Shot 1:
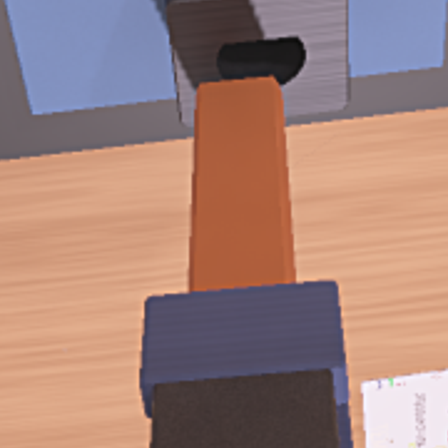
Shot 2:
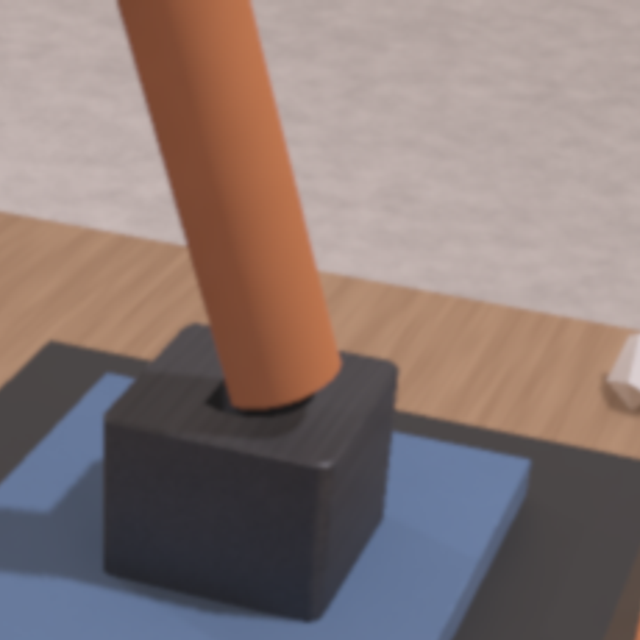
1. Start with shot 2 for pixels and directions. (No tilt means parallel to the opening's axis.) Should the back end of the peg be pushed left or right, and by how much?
Right, 17°

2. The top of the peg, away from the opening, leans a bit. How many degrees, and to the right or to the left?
17° to the left

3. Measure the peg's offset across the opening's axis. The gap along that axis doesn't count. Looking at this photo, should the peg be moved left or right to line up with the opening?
It should be moved left.

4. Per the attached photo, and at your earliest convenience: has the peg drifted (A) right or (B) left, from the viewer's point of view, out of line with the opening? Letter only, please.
A

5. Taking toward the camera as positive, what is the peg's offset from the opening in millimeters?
5.3 mm

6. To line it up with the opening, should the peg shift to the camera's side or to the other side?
the other side
